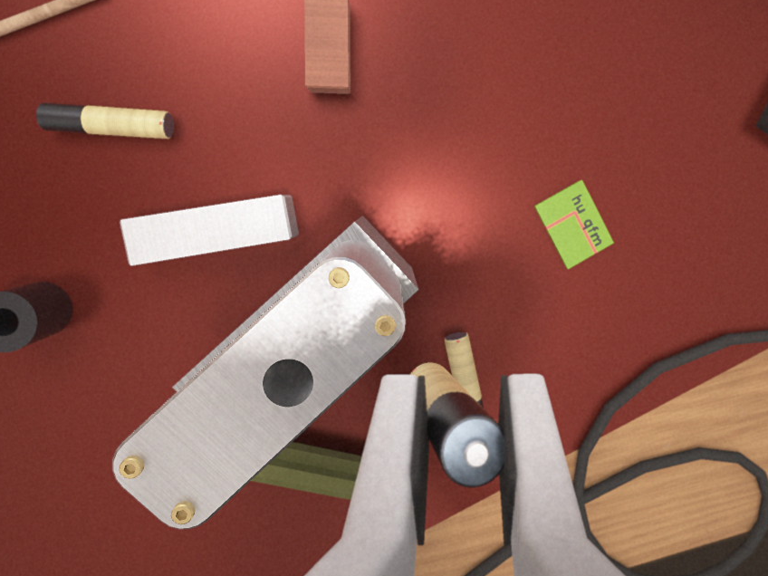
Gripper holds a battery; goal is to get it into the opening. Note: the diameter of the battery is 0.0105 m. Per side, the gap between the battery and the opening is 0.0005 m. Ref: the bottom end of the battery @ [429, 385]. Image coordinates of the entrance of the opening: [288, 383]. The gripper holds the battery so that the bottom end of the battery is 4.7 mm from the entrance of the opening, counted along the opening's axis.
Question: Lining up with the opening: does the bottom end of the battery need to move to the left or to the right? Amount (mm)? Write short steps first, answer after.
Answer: Leading end at [429, 385], opening at [288, 383]
Gap along the axis ≈ 4.7 mm
Pushed straight in, it lands at [427, 378]
Its miss has a component of 136.9 px to the right
Scale that way ≈ 4.28 px/mm
Offset = 136.9 / 4.28 = 32.0 mm
Answer: Left, 32.0 mm
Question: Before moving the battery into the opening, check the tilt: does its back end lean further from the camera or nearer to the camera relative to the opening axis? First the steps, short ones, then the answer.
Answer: Leading end at [429, 385]
30 mm back along its center line: [455, 423]
If it were straight, that would be at [442, 448]
The difference has a component of 25.0 px nearer to the camera
At about 5.65 px/mm, that's 25.0 / 5.65 = 4.4 mm
Its back end leans asin(4.4 / 30) = 8° that way, so its leading end points further from the camera
Answer: Nearer
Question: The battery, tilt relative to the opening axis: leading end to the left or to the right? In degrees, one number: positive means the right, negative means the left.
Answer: -3
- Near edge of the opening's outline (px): [291, 359]
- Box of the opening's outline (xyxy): [262, 359, 313, 406]
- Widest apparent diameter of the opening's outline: 51 px
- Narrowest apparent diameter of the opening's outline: 48 px
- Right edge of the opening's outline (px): [313, 385]
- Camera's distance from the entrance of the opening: 13.0 cm
